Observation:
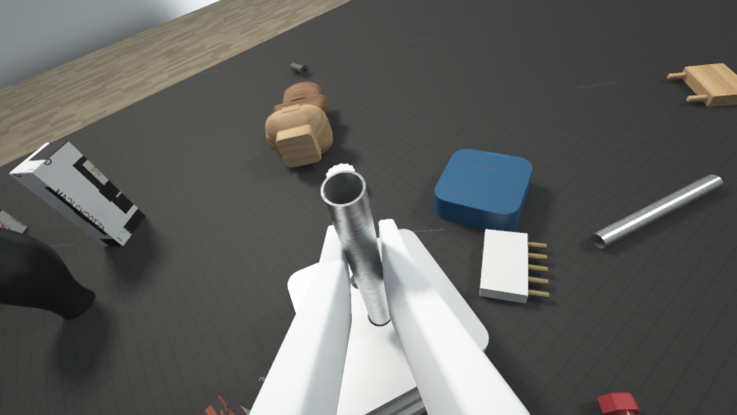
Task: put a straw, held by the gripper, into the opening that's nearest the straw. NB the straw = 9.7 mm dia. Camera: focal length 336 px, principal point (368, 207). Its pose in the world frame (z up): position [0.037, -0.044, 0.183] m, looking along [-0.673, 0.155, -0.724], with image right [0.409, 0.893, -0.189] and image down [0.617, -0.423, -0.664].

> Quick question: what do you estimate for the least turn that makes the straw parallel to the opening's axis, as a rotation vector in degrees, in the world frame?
[-6, -9, 1]
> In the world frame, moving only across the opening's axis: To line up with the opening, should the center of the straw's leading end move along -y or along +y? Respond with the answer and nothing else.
+y
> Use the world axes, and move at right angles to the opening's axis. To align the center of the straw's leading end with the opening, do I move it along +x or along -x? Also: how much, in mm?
4 mm -x
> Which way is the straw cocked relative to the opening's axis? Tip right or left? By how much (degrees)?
2.6° right
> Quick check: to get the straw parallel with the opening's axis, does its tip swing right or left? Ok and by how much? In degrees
2.6° left
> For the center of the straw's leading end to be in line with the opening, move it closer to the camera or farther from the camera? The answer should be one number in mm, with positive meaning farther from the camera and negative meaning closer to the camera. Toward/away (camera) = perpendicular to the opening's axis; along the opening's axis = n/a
4
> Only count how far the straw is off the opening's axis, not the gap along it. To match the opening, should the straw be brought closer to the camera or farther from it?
Farther
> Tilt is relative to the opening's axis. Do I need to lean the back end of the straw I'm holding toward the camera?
No.
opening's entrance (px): (379, 314)
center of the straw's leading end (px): (380, 312)
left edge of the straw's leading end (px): (368, 314)
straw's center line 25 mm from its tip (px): (373, 291)
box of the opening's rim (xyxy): [367, 303, 392, 326]
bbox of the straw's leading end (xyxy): [368, 301, 391, 324]
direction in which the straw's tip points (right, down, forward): [0.12, 0.56, 0.82]
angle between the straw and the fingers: 64.4°
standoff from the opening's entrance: 10 mm
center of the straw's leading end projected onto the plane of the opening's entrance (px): (381, 323)
